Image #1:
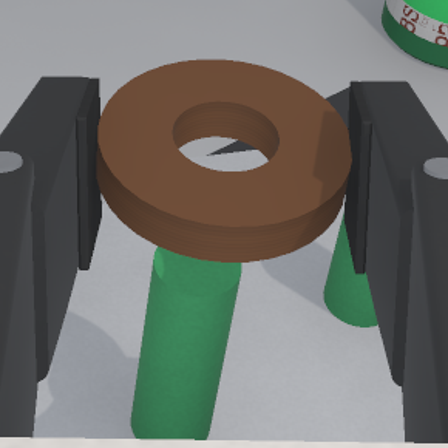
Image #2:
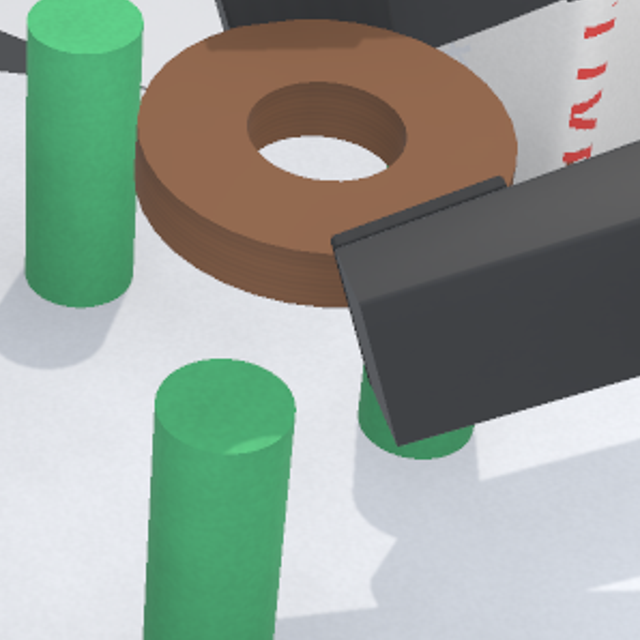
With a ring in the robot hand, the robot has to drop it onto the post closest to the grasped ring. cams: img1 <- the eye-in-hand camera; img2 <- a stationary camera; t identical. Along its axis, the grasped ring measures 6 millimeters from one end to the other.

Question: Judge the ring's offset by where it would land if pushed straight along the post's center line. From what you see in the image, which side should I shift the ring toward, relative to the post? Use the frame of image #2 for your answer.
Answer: The left

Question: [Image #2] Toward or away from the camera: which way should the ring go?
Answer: Toward the camera

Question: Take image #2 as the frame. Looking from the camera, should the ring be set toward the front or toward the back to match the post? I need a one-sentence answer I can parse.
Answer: It should be set toward the front.

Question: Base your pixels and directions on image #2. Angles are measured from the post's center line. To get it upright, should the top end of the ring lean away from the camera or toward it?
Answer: away
